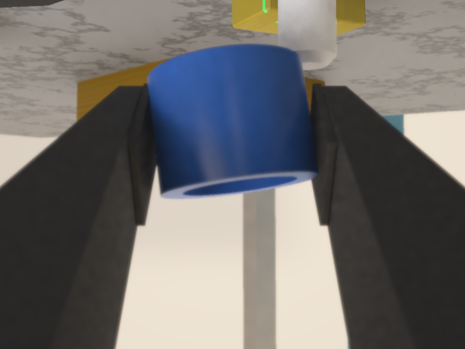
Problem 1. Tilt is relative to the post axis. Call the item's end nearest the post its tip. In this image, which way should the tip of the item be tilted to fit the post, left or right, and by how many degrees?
Right, 8 degrees
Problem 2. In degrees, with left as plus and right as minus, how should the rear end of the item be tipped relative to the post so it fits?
+8°
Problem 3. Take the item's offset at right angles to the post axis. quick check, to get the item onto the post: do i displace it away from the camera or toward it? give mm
away from the camera, 9.3 mm
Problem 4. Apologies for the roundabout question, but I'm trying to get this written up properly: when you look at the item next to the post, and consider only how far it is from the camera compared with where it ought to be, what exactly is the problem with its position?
It's too close to the camera
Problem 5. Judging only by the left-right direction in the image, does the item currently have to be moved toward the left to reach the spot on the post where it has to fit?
No
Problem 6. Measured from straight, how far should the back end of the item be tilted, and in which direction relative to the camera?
6°, away from the camera
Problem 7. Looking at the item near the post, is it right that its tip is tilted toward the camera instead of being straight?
No
